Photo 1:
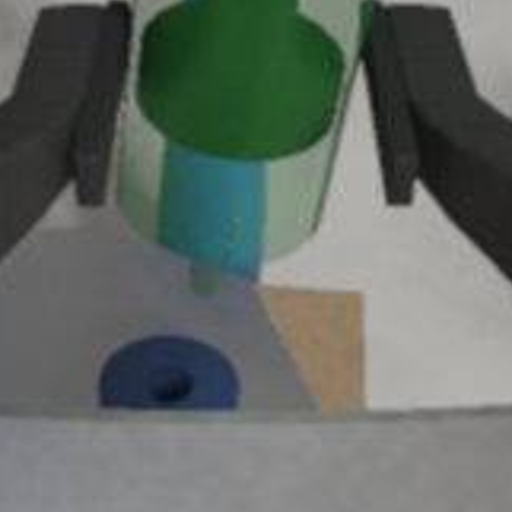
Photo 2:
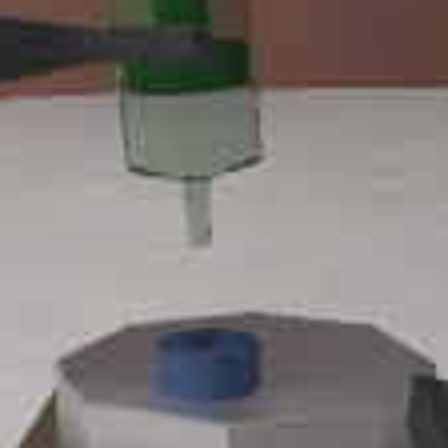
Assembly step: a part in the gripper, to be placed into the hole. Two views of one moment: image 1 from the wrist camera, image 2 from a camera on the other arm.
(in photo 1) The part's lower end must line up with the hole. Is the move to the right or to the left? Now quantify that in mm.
4.0 mm left
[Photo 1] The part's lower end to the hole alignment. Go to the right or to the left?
left
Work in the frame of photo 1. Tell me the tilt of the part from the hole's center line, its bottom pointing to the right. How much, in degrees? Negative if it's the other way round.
-4
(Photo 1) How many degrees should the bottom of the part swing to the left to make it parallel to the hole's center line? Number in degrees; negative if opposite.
-4
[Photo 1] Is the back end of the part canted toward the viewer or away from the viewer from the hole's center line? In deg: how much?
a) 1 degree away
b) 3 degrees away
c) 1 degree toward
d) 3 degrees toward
d
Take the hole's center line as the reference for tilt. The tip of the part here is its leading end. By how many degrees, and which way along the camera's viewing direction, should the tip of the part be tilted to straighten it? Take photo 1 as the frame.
3° toward the camera
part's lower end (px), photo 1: [204, 286]
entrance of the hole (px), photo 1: [168, 384]
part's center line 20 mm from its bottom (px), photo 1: [226, 156]
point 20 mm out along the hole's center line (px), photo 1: [171, 271]
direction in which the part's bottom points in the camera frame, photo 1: [-0.13, 0.85, 0.50]
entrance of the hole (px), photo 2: [208, 342]
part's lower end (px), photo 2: [201, 244]
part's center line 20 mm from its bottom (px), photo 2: [191, 129]
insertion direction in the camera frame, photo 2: [0.05, 0.96, 0.29]
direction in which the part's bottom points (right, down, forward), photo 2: [0.10, 0.93, 0.36]
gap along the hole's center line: 18.5 mm
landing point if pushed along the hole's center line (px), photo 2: [203, 348]
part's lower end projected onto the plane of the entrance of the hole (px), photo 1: [200, 389]
